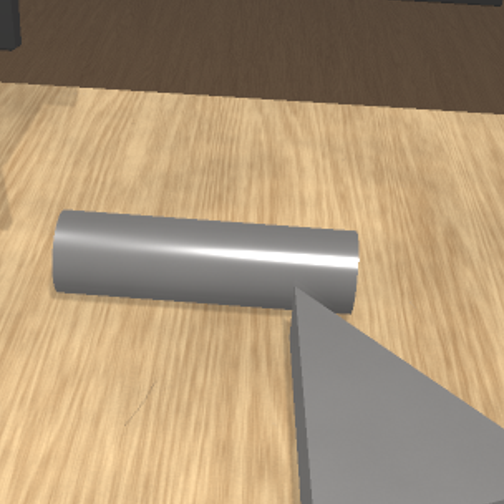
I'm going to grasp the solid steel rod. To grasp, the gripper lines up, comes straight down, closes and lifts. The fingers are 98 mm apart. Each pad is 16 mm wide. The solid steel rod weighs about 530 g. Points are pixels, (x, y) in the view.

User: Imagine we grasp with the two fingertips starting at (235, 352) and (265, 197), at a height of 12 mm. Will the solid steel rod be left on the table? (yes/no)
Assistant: no
